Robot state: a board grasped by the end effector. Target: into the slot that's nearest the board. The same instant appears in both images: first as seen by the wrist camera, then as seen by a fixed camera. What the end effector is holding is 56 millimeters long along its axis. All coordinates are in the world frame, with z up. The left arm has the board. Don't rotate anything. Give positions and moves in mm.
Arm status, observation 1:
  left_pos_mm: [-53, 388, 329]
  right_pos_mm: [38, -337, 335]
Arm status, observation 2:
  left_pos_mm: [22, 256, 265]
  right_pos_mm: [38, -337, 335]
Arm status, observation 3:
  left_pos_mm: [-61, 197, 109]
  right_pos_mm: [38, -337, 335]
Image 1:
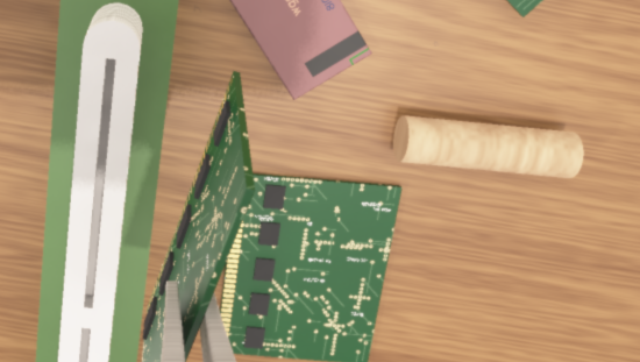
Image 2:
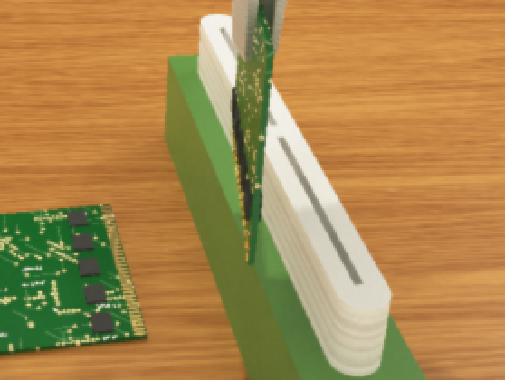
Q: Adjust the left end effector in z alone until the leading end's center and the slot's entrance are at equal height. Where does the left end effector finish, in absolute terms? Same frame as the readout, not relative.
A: [-61, 197, 100]
